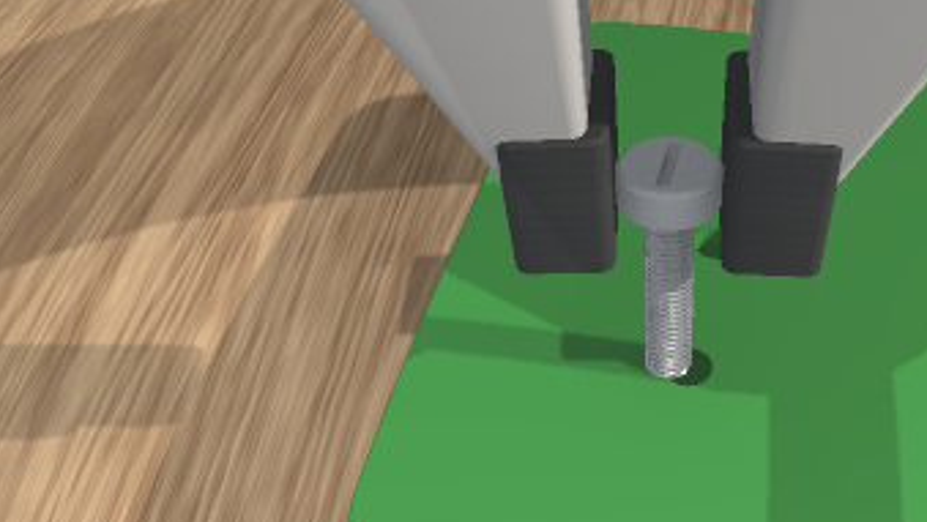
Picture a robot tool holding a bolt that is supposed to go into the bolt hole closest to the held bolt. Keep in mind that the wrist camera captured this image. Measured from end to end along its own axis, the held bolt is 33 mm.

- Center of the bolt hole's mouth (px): x=687, y=366
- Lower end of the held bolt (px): x=668, y=363
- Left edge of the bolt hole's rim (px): x=662, y=366
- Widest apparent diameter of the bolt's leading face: 45 px
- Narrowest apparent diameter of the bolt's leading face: 32 px
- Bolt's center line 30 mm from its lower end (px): x=669, y=183
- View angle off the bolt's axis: 41.6°
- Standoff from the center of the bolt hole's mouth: 0.3 mm
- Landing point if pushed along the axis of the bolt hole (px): x=668, y=364
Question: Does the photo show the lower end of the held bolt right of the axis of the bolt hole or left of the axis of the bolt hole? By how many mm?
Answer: Left, 2.5 mm
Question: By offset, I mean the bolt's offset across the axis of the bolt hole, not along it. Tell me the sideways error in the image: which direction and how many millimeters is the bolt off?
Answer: Left, 2.5 mm
